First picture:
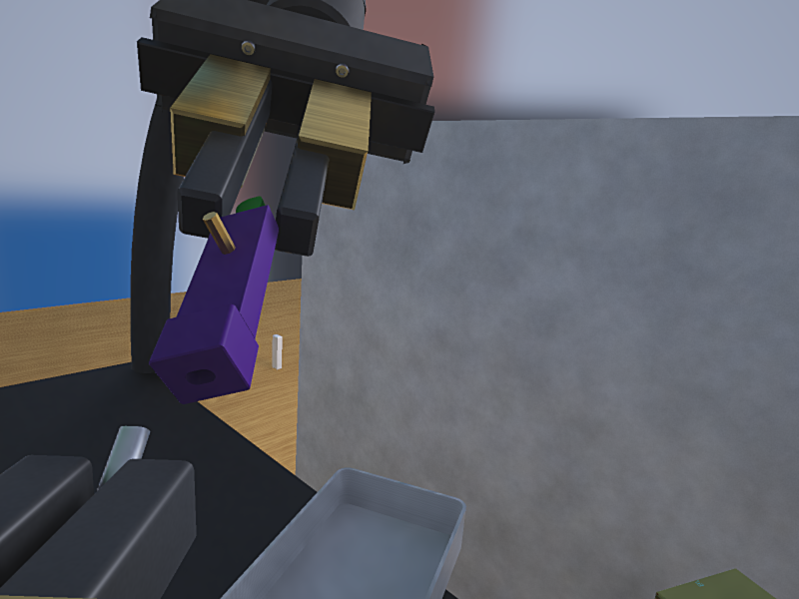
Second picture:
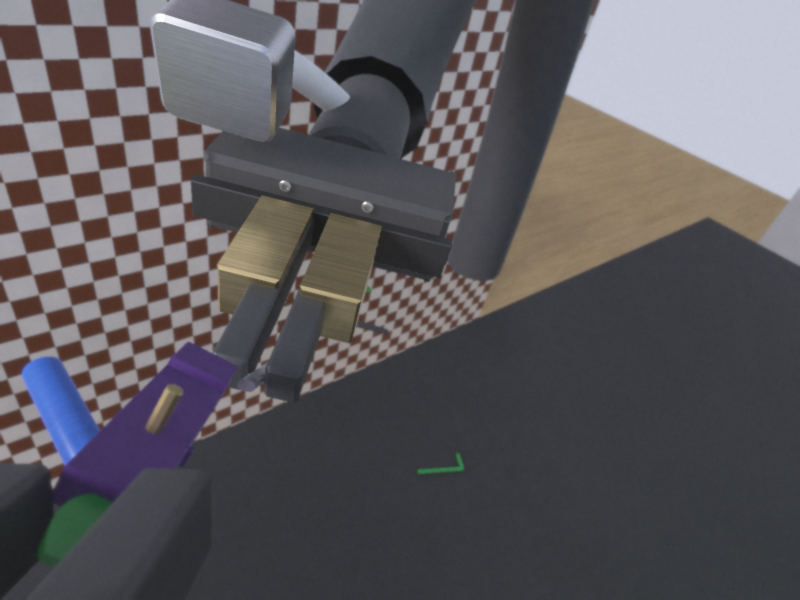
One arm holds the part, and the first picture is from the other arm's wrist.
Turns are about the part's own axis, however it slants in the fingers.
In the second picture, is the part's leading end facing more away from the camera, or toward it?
Away
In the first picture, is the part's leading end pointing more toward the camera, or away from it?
Toward
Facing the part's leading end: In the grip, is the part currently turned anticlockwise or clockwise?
Anticlockwise
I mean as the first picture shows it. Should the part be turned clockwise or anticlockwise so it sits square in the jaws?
Clockwise
